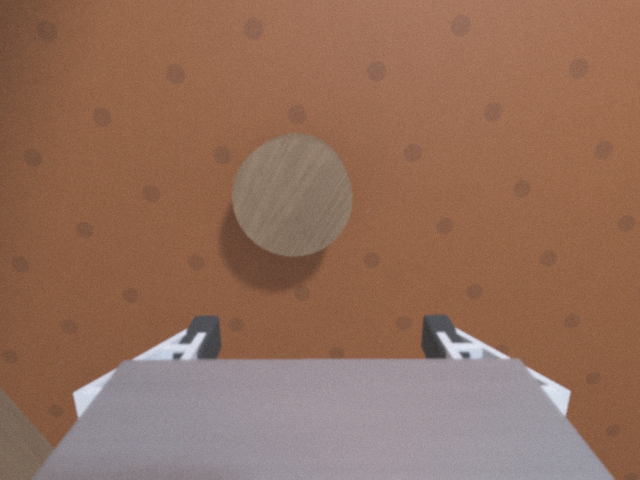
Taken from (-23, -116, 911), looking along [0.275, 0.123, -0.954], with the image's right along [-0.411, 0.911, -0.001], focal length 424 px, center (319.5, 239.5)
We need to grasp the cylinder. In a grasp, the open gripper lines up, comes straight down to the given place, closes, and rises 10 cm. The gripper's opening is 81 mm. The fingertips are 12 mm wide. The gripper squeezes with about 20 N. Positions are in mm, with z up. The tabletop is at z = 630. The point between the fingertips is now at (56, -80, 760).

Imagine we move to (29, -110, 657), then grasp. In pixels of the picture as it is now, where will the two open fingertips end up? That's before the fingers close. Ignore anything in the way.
(227, 191) and (360, 190)

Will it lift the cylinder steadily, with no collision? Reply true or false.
true

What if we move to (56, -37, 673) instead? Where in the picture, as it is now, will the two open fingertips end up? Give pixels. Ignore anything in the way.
(318, 285) and (451, 285)

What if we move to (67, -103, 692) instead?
(201, 270) and (347, 270)

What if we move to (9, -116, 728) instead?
(195, 176) and (382, 176)

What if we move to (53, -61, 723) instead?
(276, 303) and (442, 302)

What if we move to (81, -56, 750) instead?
(255, 384) and (436, 383)

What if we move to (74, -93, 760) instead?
(174, 354) and (371, 354)

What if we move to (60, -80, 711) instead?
(239, 289) and (397, 288)

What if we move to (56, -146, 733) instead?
(92, 246) and (275, 245)
